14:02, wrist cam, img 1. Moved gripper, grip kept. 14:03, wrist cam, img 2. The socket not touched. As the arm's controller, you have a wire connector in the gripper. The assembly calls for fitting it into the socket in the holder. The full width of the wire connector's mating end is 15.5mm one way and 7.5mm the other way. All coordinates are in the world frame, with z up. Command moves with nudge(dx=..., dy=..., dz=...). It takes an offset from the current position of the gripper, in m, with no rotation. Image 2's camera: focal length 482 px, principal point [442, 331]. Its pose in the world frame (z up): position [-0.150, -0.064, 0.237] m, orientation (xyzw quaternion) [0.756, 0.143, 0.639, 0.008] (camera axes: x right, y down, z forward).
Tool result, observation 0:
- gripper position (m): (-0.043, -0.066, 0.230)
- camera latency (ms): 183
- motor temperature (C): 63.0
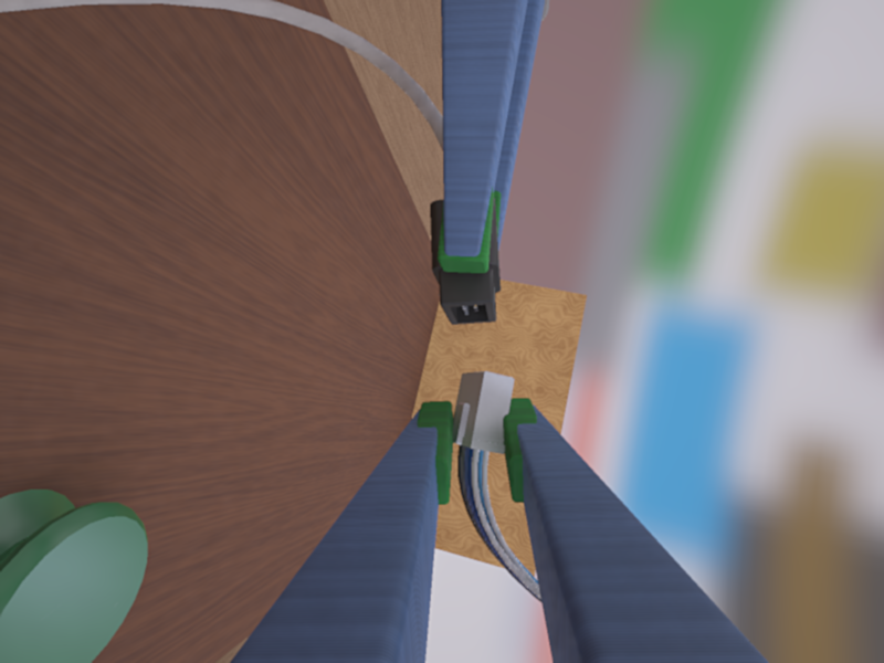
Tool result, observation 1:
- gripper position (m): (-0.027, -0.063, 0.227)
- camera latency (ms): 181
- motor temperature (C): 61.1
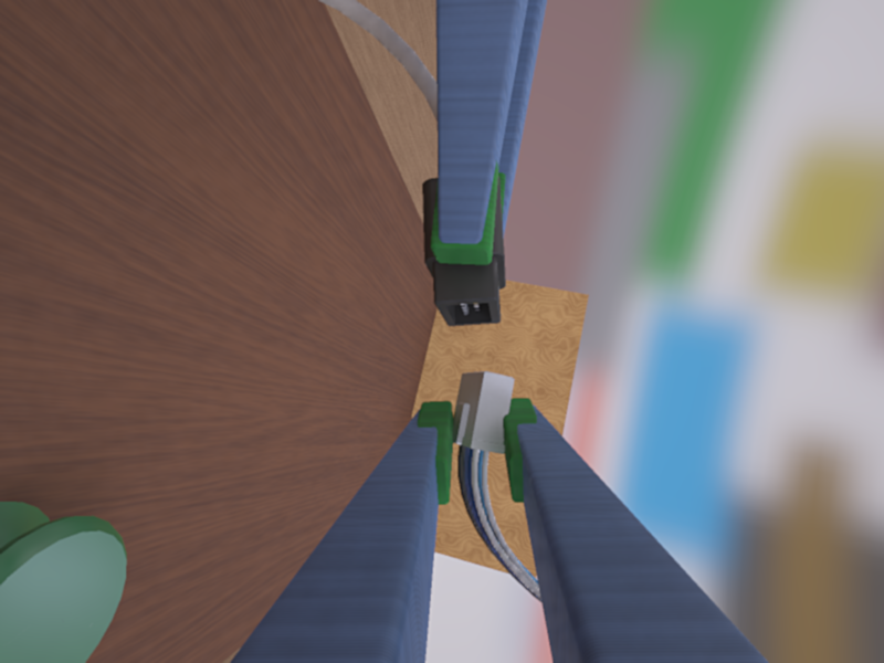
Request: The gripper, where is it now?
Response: (-0.027, -0.063, 0.227)
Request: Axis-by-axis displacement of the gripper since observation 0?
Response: (0.016, 0.003, -0.003)
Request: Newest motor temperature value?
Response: 61.1 C
